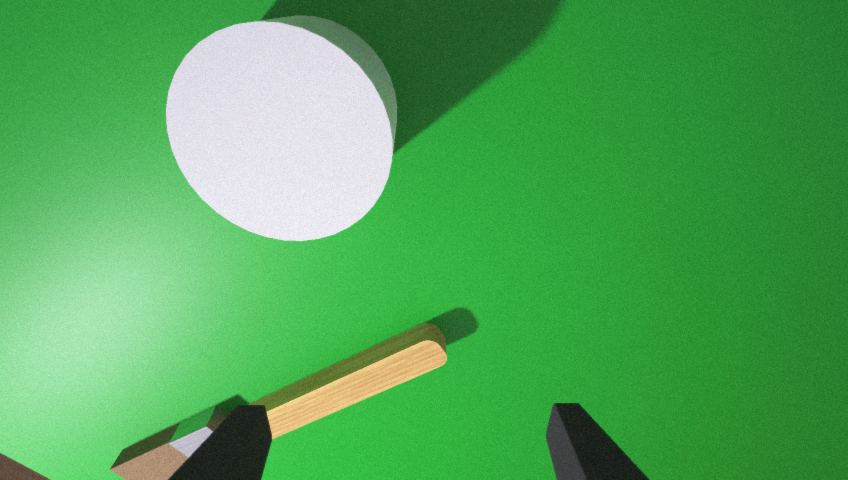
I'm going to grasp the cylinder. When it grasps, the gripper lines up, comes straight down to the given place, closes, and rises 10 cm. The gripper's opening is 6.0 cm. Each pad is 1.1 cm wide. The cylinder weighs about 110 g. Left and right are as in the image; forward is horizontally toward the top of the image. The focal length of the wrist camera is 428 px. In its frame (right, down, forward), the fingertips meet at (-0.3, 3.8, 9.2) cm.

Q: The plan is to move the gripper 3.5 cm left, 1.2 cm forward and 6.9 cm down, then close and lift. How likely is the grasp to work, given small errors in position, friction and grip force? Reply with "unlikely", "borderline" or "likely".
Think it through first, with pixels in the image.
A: Open fingertips: (216, 223) and (395, 224)
Their height above the table: 2.8 cm
Way in: clear.
The fingers overlap it by 1.4 cm from their tips.
They meet a corner or a slope.
That's too steep for friction to hold.
Answer: unlikely

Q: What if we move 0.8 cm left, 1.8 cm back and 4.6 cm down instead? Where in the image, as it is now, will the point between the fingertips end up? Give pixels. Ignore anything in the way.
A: (386, 336)

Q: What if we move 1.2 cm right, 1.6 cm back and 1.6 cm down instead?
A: (456, 407)

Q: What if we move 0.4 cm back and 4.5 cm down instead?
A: (411, 304)

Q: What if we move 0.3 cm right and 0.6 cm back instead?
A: (424, 437)

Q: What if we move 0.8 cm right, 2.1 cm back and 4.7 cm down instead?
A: (435, 340)

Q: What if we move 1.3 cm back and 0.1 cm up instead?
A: (411, 460)

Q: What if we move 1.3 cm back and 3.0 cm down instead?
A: (411, 361)

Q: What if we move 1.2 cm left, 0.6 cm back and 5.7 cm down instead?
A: (377, 286)
